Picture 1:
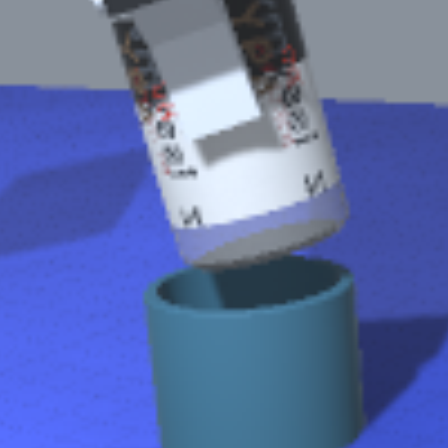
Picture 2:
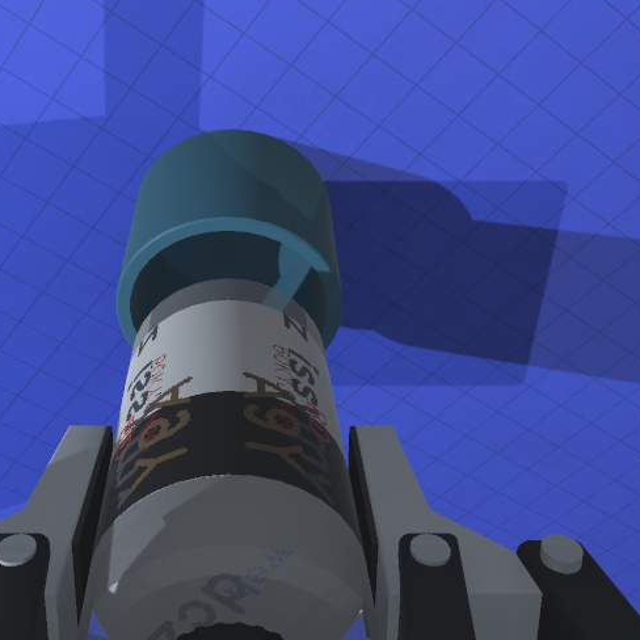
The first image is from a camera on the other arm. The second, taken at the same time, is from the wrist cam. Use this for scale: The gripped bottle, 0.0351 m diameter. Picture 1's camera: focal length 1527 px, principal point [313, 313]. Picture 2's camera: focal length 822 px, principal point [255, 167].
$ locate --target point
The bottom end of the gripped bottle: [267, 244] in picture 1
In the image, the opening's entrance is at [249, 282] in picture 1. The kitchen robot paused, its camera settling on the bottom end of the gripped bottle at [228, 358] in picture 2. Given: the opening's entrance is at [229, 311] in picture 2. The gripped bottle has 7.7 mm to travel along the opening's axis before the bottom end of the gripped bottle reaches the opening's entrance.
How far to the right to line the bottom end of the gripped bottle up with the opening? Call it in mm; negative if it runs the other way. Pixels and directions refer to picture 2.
-0.2

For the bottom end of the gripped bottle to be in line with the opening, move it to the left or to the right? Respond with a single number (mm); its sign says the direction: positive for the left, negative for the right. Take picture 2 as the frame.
0.2

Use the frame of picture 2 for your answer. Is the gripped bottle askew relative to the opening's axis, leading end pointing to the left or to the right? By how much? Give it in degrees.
1.3° left

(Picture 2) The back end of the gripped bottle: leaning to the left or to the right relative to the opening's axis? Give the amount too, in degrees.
1.3° right
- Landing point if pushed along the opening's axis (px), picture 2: [229, 329]

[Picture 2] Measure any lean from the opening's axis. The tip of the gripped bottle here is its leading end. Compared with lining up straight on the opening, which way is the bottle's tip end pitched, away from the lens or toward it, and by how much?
Away from the lens, 10.8°

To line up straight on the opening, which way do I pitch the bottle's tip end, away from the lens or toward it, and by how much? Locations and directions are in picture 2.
Toward the lens, 10.8°
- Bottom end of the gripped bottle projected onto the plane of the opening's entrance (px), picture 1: [270, 281]
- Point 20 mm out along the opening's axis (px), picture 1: [240, 186]
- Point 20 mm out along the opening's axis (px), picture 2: [226, 391]
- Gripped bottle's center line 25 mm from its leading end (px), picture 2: [228, 449]

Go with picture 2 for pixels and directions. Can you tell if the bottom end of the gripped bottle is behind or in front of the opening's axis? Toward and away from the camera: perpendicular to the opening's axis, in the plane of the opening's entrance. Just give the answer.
Behind

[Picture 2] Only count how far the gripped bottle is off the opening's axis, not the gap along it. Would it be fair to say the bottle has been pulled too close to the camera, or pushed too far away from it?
pushed
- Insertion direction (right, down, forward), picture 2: [0.00, -0.52, 0.85]
